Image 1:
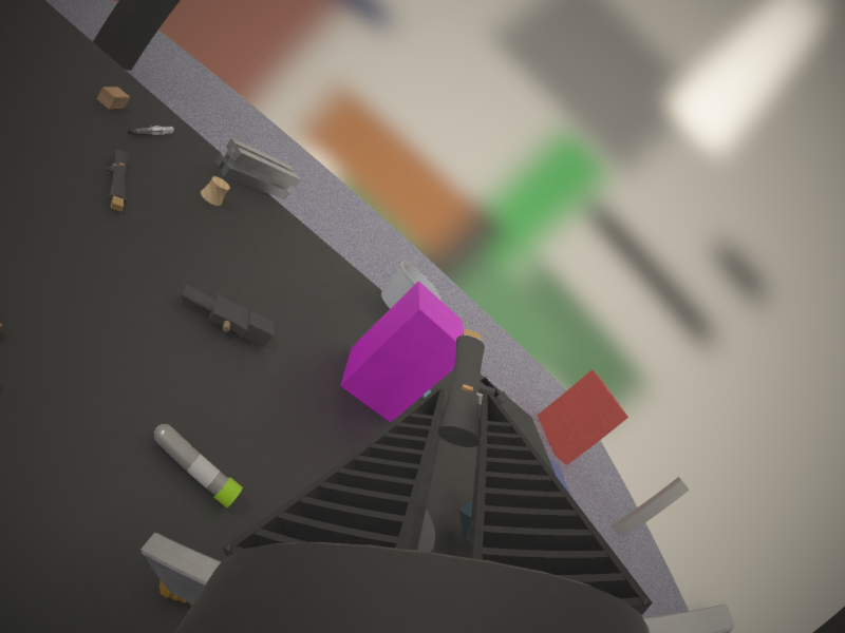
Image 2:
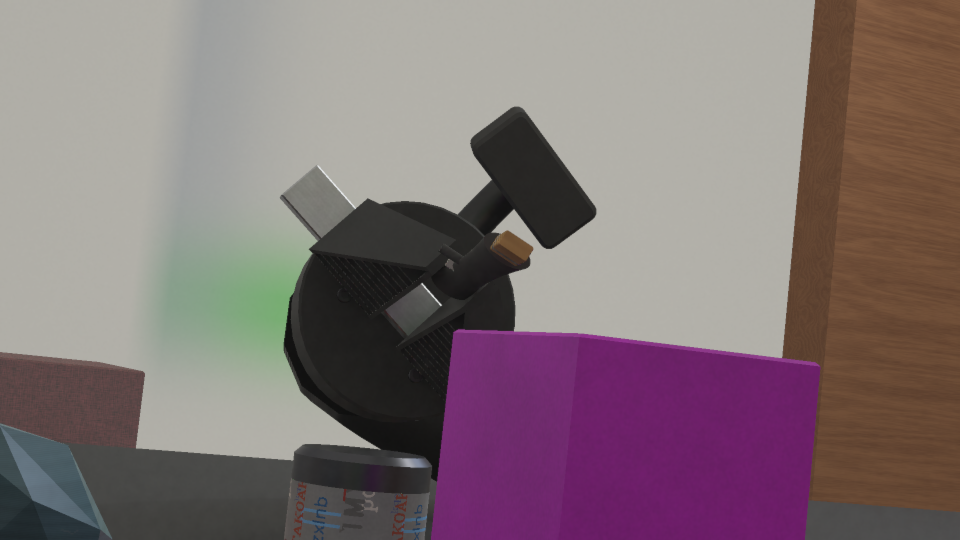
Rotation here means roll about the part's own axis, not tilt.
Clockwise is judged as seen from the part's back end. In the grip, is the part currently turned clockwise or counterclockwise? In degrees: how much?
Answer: Clockwise, 16°
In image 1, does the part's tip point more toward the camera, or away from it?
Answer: Away
